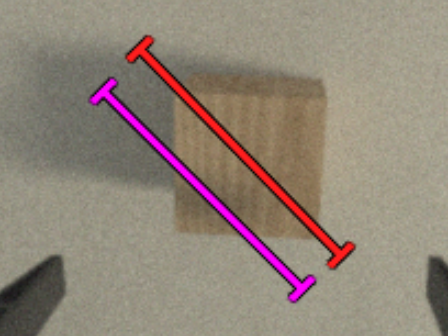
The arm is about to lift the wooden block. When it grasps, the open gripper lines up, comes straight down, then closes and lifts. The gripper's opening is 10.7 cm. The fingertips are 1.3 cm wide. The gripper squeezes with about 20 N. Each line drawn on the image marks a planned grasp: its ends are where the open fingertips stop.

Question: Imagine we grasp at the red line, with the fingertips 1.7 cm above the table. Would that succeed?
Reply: Yes
